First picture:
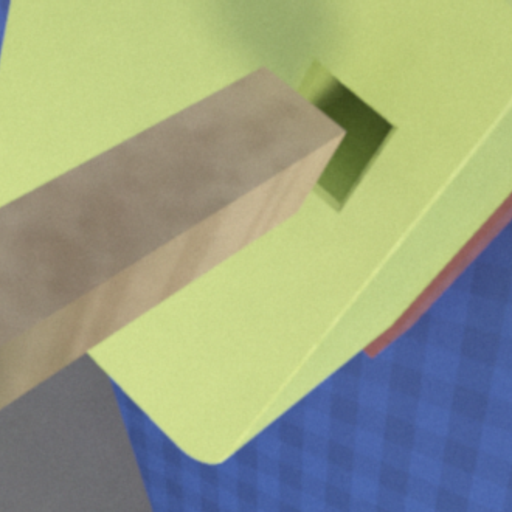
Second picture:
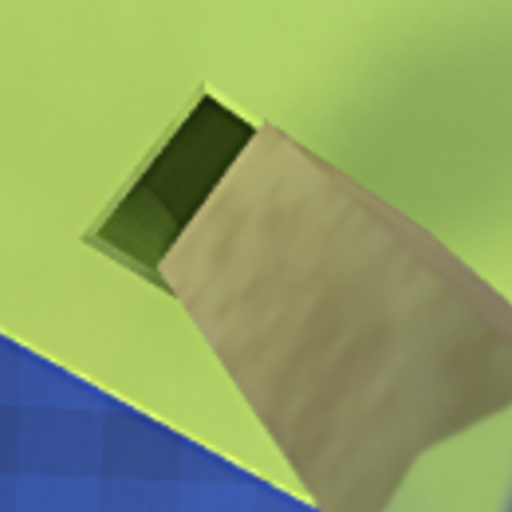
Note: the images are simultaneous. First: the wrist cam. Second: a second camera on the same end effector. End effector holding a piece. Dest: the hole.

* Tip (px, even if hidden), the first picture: [285, 139]
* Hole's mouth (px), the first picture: [324, 136]
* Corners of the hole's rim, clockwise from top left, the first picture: [310, 61], [390, 128], [337, 206], [265, 143]
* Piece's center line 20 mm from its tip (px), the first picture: [144, 224]
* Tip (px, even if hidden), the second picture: [294, 244]
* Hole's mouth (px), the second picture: [236, 221]
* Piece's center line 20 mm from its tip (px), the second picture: [383, 342]
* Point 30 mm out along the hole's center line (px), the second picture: [362, 369]
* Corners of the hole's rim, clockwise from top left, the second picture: [207, 94], [367, 207], [263, 340], [96, 237]
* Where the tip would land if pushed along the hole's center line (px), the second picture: [271, 220]
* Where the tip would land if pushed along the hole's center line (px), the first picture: [322, 117]
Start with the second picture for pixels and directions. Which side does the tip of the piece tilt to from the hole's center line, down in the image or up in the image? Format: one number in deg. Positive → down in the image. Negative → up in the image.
0
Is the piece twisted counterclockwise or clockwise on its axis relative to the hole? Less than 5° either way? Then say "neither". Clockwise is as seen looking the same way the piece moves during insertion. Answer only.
neither
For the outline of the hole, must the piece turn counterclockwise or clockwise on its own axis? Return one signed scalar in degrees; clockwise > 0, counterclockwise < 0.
1
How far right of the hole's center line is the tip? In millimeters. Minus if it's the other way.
1.9
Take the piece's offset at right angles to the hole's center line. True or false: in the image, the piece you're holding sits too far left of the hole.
False
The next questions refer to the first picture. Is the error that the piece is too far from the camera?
No
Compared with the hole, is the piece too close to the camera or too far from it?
Too close
